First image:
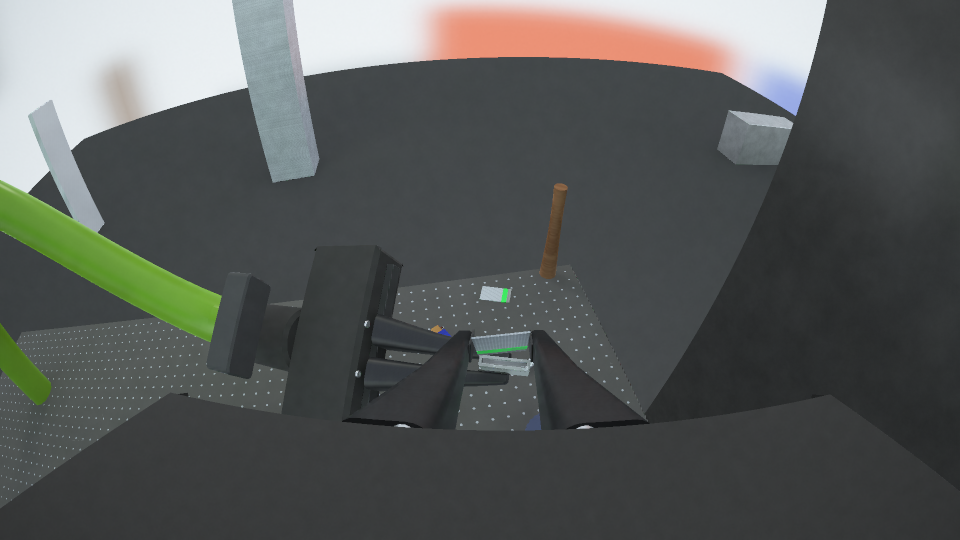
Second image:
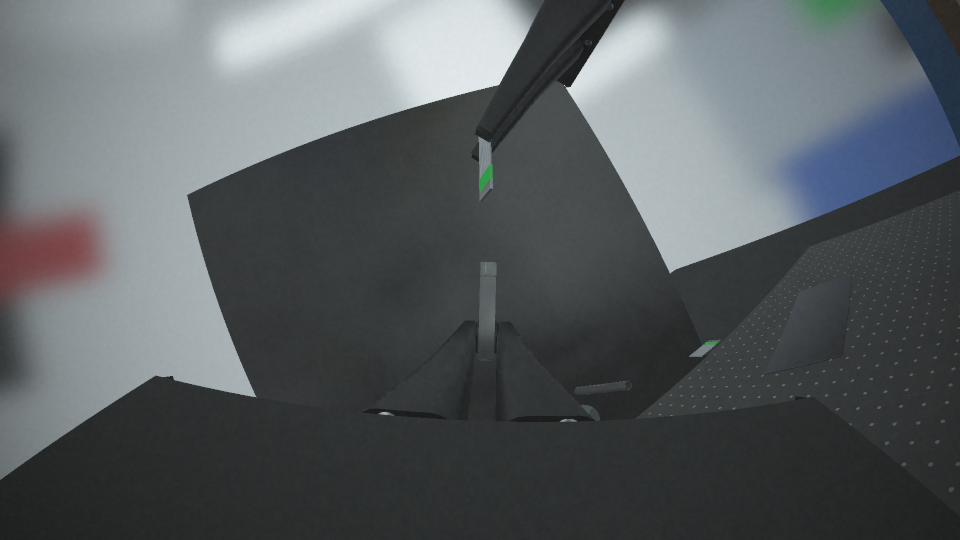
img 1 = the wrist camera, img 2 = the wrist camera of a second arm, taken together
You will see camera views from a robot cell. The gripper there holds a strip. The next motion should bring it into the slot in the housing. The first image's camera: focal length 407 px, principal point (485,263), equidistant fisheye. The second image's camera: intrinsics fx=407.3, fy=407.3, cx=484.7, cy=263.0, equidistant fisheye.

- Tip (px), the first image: (502,352)
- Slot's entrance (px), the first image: (504,362)
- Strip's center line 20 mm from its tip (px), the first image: (501,343)
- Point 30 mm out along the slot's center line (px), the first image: (502,356)
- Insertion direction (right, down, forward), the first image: [0.07, 0.34, 0.94]
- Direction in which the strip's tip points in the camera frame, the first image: [0.05, 0.39, 0.92]
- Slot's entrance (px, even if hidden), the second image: (489,264)
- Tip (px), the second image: (485,195)
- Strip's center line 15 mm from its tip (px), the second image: (485,161)
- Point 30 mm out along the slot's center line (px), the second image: (490,193)
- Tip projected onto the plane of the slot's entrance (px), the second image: (484,264)
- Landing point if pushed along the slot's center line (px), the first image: (504,359)
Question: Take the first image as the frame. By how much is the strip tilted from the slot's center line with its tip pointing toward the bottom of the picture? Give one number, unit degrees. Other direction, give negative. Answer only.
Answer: 3
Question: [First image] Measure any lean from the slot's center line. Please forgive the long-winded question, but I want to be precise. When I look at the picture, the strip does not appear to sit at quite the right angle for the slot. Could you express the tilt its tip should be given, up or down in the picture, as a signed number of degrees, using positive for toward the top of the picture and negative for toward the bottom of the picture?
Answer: +3°
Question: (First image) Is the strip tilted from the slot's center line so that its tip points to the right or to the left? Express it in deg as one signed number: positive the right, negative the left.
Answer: -1
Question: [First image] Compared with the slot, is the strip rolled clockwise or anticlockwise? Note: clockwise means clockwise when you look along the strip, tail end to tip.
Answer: Anticlockwise
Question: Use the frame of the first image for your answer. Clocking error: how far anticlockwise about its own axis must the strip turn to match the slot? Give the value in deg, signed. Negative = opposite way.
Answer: -13
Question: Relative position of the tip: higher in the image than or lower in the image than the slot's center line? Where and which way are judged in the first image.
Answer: Higher
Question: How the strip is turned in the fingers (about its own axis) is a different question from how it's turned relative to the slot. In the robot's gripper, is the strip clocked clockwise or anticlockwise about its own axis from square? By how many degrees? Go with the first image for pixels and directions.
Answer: 6° anticlockwise
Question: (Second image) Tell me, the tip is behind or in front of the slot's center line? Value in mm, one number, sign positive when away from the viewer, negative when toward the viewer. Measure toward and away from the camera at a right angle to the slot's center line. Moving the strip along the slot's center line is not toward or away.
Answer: -0.5
